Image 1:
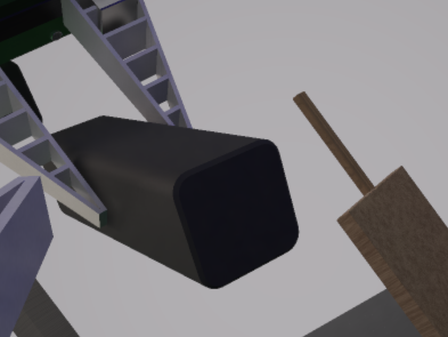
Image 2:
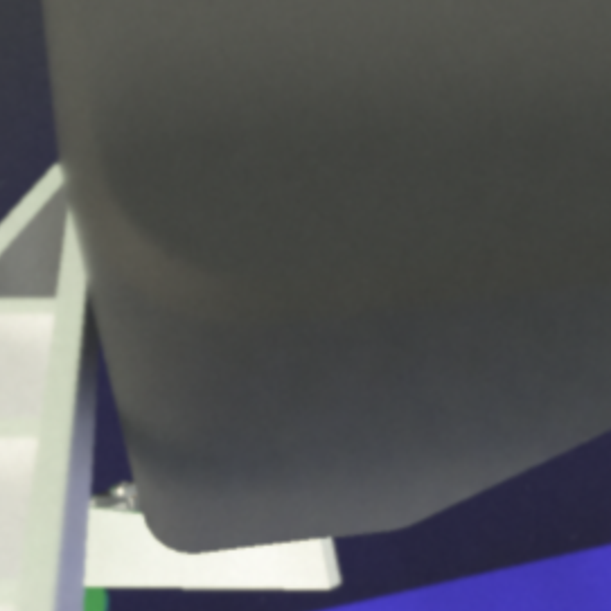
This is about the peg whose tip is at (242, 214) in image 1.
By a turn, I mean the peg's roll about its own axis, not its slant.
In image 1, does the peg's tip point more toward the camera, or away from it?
Toward
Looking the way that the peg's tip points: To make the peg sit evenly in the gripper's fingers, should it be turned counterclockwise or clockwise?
Clockwise
